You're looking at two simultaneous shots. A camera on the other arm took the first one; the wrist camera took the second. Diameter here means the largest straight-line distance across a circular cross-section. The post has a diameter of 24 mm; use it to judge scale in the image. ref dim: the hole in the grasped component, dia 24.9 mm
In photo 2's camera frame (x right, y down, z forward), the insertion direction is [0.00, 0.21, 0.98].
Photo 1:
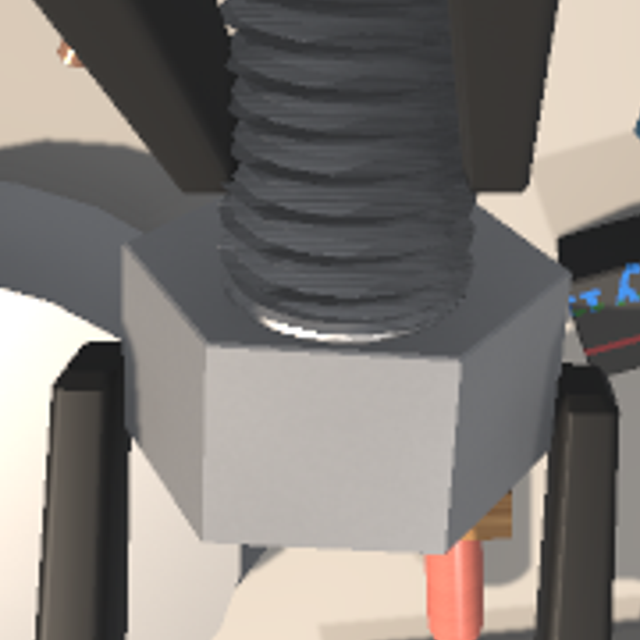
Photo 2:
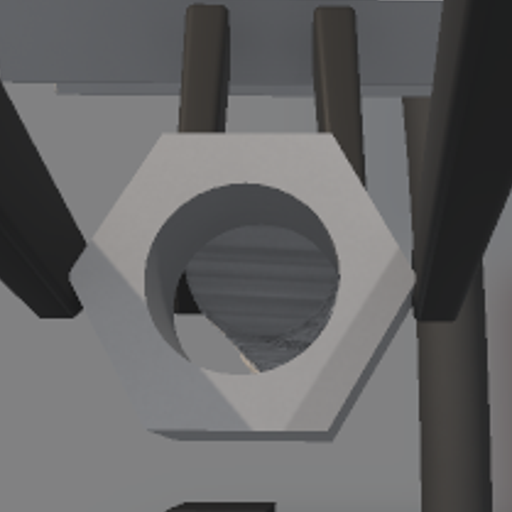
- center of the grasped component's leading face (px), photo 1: (349, 256)
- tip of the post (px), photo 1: (346, 284)
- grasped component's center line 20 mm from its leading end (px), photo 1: (339, 432)
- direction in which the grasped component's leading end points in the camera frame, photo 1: [0.09, -0.94, -0.33]
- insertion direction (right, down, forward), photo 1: [0.07, -0.93, -0.36]
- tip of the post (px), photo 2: (261, 258)
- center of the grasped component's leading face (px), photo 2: (258, 306)
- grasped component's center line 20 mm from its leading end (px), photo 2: (242, 277)
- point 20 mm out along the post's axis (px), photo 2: (248, 227)
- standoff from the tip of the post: 0.9 mm
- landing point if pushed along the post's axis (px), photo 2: (259, 307)
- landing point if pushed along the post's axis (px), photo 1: (349, 248)
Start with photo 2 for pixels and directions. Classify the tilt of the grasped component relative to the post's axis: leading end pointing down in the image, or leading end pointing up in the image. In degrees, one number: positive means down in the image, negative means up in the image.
2
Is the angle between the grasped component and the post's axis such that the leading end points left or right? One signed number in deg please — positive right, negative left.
1
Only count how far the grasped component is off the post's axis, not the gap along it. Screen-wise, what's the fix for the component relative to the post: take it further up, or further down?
Take it further up on the screen.
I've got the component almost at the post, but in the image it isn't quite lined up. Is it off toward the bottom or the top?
bottom
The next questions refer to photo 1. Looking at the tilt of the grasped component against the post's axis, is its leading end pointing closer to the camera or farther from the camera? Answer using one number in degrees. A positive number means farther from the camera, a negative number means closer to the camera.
2
